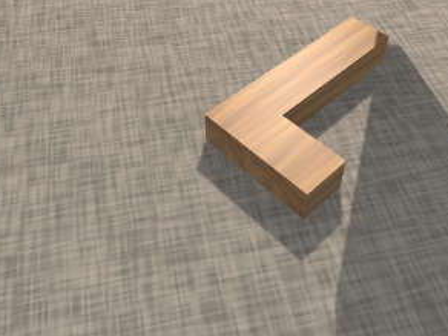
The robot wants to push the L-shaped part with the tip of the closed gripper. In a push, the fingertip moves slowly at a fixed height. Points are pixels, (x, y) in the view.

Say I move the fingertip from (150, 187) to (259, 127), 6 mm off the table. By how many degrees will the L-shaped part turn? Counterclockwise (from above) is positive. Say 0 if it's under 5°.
0
